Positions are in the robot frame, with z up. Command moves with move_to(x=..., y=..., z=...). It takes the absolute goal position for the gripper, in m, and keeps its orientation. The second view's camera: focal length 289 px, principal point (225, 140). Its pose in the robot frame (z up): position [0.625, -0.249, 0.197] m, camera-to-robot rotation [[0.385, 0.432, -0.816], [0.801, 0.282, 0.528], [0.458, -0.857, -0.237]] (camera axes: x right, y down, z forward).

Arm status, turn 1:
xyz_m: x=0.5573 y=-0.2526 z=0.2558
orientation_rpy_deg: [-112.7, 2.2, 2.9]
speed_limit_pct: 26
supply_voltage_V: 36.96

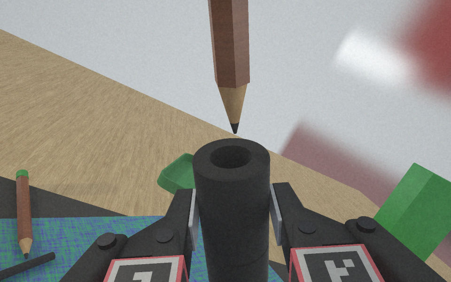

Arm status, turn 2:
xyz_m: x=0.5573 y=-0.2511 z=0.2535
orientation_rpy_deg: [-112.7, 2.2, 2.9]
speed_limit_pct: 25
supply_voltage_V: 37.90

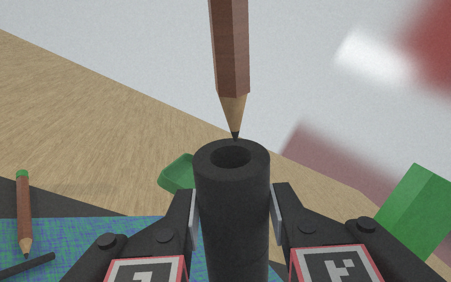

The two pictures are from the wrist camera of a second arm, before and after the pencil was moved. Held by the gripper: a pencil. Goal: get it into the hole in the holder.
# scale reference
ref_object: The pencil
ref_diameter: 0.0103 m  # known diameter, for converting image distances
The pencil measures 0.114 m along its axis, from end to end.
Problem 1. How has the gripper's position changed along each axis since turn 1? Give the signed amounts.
x=0.0000 y=0.0015 z=-0.0023

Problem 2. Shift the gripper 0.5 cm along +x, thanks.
move_to(x=0.5623, y=-0.2511, z=0.2535)

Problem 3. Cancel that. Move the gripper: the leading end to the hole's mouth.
move_to(x=0.5609, y=-0.2524, z=0.2493)

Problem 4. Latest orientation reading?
[-112.7, 2.2, 2.9]
